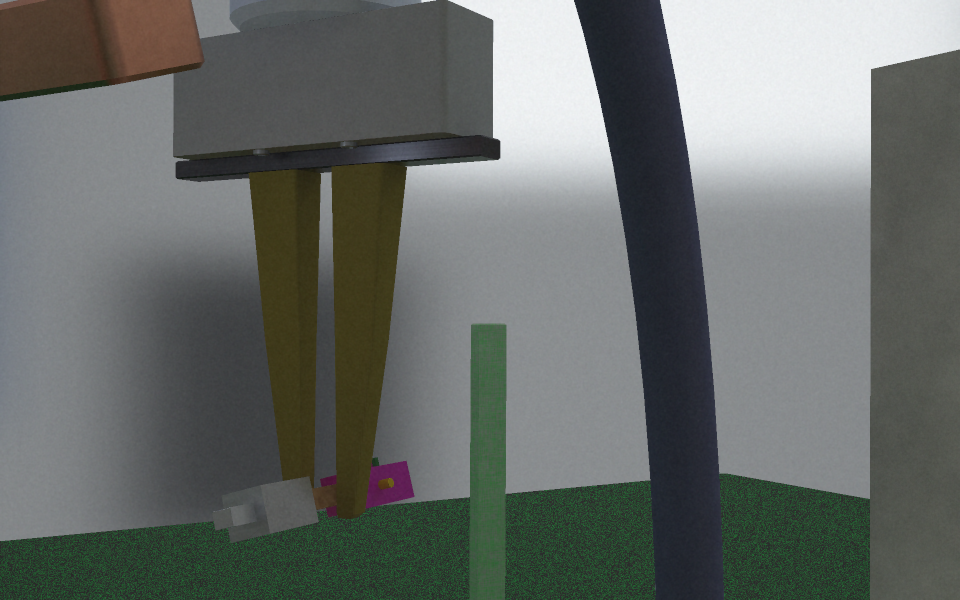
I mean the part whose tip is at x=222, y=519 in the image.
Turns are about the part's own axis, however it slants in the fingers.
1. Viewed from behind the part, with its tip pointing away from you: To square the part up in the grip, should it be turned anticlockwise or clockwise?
Anticlockwise

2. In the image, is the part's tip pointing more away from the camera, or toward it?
Toward

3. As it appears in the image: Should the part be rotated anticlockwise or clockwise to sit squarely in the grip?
Clockwise
